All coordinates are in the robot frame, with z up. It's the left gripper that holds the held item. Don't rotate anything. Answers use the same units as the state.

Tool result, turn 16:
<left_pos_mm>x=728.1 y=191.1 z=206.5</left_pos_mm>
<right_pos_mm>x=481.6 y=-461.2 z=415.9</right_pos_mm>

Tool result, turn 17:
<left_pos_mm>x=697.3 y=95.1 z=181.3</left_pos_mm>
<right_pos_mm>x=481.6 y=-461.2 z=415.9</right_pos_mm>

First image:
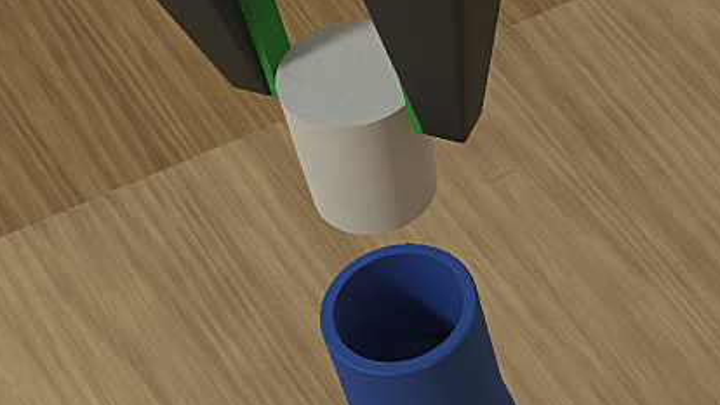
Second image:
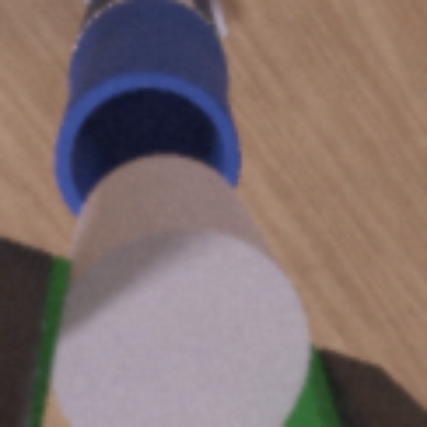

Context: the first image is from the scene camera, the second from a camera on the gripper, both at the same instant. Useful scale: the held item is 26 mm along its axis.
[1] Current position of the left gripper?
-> x=697.3 y=95.1 z=181.3

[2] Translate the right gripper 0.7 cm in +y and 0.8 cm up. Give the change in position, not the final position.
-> x=0.0 y=7.0 z=8.0
